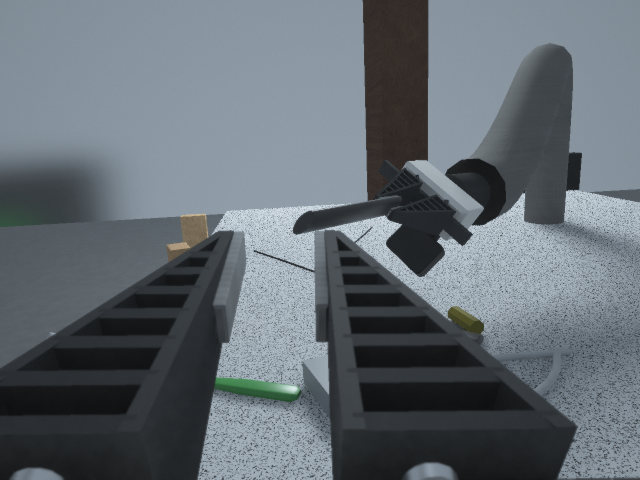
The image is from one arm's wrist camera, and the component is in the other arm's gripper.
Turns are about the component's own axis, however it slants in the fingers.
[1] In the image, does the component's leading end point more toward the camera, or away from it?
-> toward
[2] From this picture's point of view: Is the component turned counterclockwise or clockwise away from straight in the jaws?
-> clockwise
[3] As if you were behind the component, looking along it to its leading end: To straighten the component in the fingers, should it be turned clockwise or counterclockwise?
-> clockwise
